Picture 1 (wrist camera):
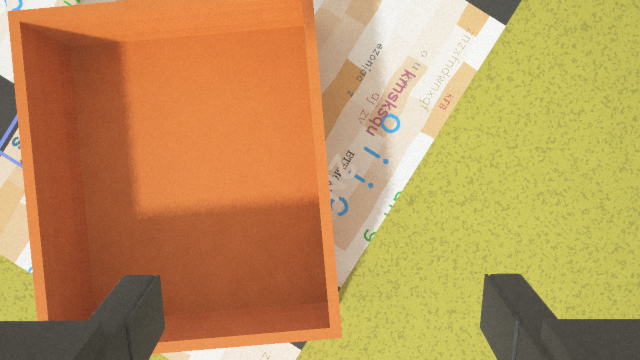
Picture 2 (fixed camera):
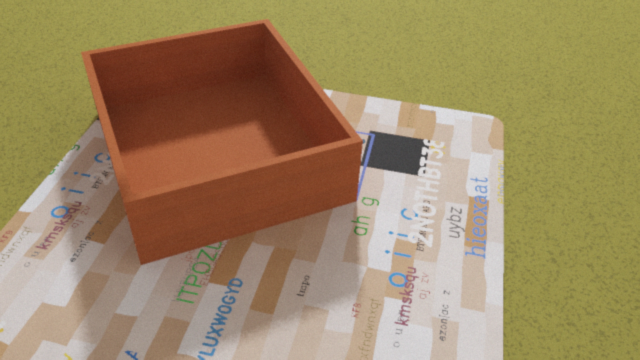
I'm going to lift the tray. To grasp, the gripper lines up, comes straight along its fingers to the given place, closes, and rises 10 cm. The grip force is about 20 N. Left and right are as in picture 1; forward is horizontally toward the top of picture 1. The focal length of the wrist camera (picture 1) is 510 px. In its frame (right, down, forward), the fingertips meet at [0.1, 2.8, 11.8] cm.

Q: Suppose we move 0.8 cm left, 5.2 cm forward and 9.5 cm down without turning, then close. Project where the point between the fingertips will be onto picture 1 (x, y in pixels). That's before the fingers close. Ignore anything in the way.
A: [302, 118]

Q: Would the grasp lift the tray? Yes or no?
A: Yes

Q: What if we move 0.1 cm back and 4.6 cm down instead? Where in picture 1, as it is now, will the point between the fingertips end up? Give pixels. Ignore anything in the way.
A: [322, 267]

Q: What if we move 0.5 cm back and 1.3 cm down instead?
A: [322, 306]
